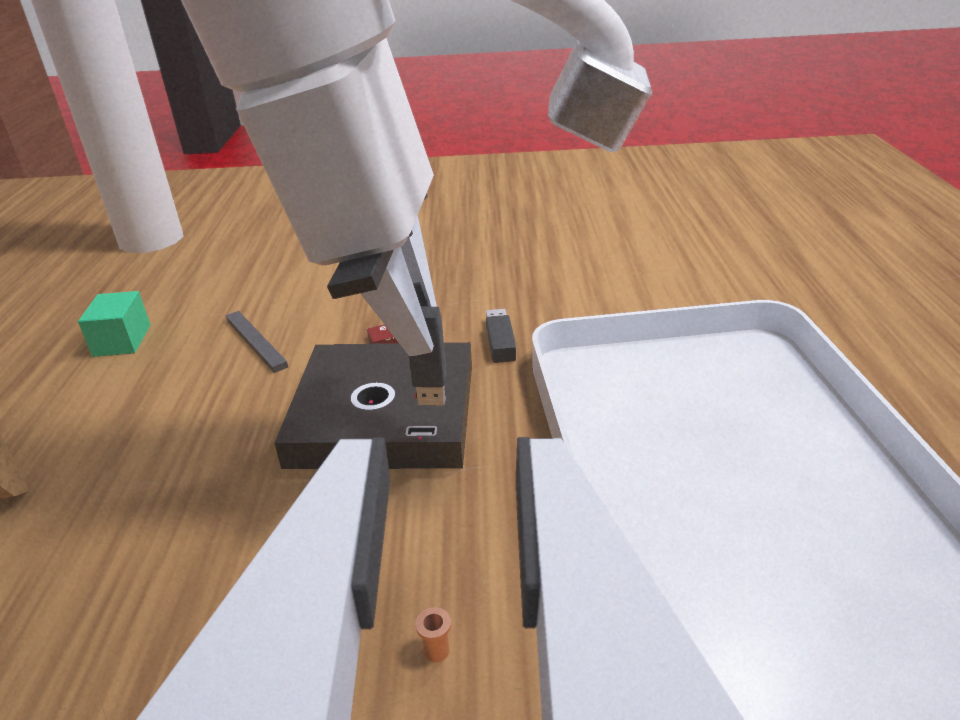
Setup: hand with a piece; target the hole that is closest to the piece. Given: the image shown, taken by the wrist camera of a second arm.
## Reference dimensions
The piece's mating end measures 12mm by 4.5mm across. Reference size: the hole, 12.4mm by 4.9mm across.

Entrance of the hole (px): (421, 430)
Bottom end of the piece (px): (431, 402)
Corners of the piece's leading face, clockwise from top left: (419, 399), (445, 399), (444, 405), (417, 405)
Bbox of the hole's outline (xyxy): [407, 427, 435, 434]
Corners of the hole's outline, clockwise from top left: (408, 427), (435, 427), (434, 434), (407, 434)
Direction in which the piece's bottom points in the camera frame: [0.05, 0.83, 0.56]
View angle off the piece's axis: 53 deg
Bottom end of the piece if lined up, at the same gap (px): (418, 401)
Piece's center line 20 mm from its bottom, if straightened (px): (428, 366)
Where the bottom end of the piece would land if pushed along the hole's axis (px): (434, 431)
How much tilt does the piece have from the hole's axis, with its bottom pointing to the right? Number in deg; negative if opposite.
0
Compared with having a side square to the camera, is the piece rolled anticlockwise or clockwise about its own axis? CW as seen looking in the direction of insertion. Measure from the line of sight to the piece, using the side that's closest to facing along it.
Clockwise
